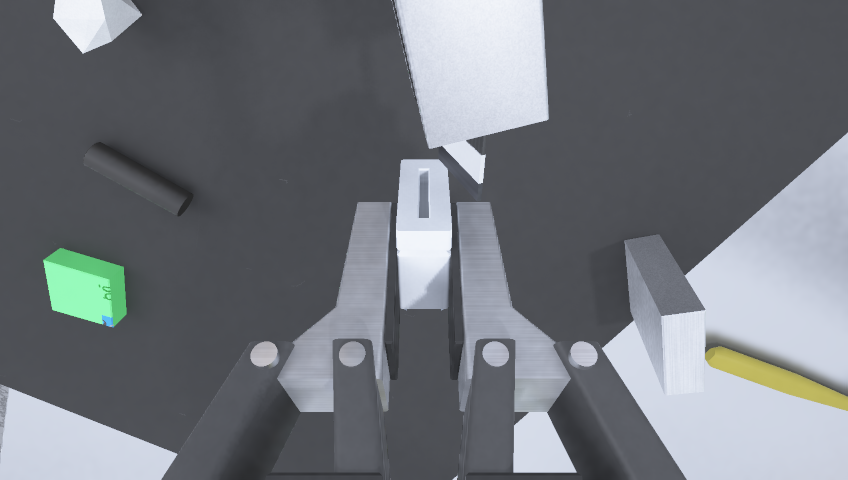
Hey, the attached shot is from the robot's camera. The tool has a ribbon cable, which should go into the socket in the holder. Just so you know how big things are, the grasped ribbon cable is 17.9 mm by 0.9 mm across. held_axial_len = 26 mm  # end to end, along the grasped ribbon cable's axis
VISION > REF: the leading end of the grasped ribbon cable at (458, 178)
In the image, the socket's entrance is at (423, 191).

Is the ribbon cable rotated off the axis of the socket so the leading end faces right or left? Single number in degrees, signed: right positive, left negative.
0
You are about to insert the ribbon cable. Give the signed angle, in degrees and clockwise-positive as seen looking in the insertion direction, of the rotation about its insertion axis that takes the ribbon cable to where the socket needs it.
+23°
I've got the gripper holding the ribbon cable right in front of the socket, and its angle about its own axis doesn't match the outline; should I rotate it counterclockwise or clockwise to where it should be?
Rotate it 23° clockwise.
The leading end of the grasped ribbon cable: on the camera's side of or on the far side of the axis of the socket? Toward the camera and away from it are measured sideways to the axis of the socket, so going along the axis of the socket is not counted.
Camera's side
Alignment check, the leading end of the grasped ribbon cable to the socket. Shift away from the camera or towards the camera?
Away
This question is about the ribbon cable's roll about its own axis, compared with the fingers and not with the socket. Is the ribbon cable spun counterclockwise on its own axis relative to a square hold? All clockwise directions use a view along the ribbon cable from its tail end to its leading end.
Yes
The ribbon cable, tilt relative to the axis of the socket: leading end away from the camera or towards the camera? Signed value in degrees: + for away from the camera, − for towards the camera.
0
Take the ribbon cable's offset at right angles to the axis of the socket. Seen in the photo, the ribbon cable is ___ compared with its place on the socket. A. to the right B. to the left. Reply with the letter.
A
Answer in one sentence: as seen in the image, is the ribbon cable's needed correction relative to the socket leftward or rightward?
Its needed correction is leftward.
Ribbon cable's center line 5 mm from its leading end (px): (459, 156)
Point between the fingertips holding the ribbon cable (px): (469, 102)
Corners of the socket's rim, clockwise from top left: (419, 169), (428, 169), (428, 217), (419, 217)
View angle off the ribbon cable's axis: 58°
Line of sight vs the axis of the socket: 57°
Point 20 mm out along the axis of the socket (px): (423, 103)
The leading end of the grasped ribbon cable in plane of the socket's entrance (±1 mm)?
No
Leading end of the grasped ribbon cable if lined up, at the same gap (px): (423, 171)
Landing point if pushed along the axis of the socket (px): (457, 198)
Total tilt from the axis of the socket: 0°
